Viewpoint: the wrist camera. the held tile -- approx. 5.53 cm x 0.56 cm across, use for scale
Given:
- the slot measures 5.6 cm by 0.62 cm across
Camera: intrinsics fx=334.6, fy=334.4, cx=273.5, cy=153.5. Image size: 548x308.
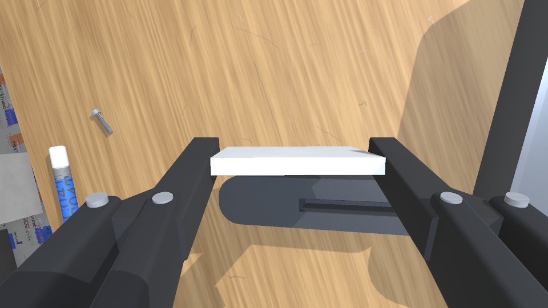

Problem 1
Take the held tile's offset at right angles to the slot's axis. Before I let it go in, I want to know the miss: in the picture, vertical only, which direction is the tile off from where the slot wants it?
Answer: Up

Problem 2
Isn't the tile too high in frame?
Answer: Yes

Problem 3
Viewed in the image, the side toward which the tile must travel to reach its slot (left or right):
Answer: Right

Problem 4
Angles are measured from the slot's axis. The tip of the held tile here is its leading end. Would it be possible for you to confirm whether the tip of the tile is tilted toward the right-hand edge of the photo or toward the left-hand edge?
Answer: It is tilted toward the left-hand edge.

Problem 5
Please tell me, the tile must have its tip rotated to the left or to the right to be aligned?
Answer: To the right.
